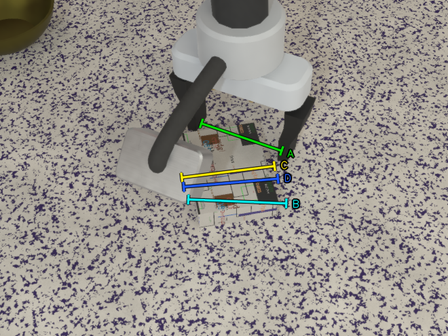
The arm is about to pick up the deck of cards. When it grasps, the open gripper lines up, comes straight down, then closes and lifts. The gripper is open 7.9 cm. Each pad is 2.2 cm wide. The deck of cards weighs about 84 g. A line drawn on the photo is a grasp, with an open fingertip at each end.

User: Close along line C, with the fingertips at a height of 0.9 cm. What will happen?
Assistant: It's held firmly, and lifts cleanly.
